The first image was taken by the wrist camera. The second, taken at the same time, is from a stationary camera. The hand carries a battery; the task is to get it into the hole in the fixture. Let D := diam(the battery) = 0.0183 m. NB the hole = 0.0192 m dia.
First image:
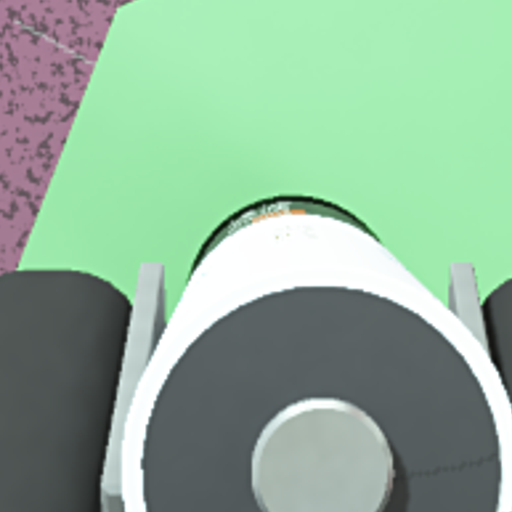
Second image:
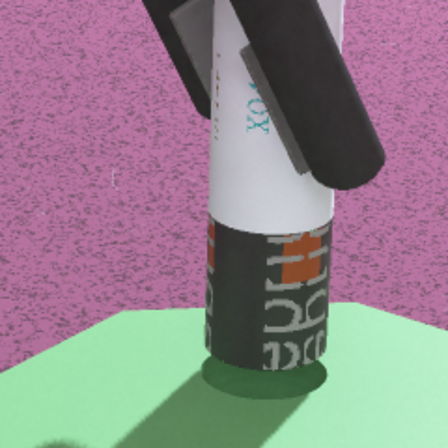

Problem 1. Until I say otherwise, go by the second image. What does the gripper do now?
It's lined up and straight, so slide it straight in.
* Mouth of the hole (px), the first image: [292, 303]
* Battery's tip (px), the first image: [294, 308]
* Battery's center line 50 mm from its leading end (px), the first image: [311, 410]
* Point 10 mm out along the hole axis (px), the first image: [295, 316]
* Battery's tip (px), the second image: [265, 346]
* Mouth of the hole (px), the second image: [263, 371]
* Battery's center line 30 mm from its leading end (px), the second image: [272, 158]
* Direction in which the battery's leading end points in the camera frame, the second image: [-0.06, 0.92, 0.39]
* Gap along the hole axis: 4.2 mm
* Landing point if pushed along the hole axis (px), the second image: [264, 371]
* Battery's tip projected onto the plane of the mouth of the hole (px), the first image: [293, 303]
